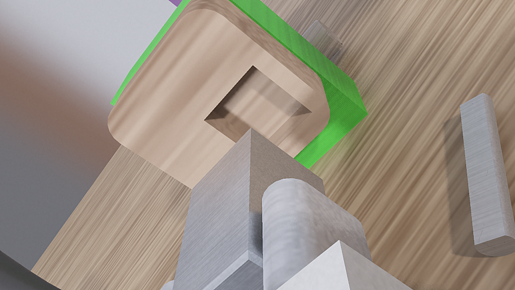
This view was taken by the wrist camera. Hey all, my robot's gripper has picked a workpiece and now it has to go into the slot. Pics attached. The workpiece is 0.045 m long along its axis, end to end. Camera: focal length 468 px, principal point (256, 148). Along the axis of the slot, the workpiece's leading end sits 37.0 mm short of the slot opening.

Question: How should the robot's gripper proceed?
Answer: It's lined up and straight, so guide it straight in.
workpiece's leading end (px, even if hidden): (257, 181)
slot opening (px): (257, 116)
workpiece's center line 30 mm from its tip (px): (256, 263)
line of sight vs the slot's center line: 28°
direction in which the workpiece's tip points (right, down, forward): [0.00, -0.53, 0.85]
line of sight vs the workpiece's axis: 36°
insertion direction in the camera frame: [0.01, -0.53, 0.85]
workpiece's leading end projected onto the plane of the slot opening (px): (257, 117)
